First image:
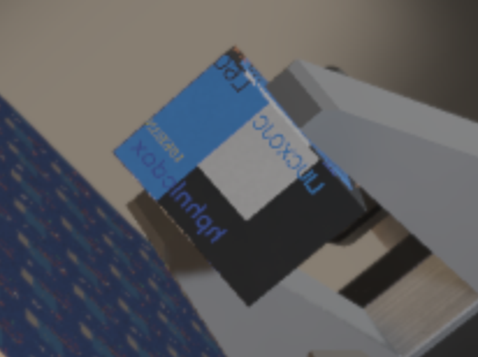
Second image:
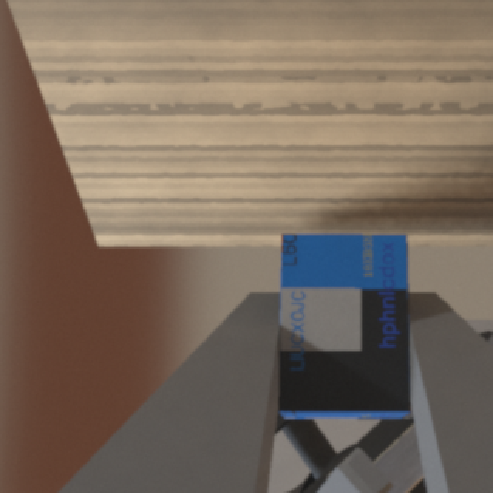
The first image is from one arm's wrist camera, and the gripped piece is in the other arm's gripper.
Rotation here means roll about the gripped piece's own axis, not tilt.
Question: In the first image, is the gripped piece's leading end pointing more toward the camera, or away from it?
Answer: toward
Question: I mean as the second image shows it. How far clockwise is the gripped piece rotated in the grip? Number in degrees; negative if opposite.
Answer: 0
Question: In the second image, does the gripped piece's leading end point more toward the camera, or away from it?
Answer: away
